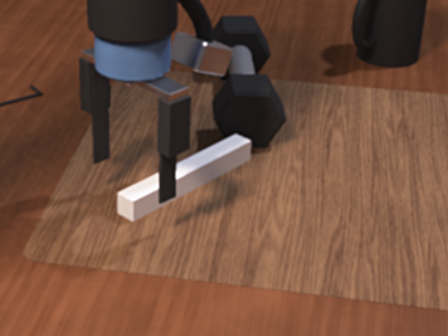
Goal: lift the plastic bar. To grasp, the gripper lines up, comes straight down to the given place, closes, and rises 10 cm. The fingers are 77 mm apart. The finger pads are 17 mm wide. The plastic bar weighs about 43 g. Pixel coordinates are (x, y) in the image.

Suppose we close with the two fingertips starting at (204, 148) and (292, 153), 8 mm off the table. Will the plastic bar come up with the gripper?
No.
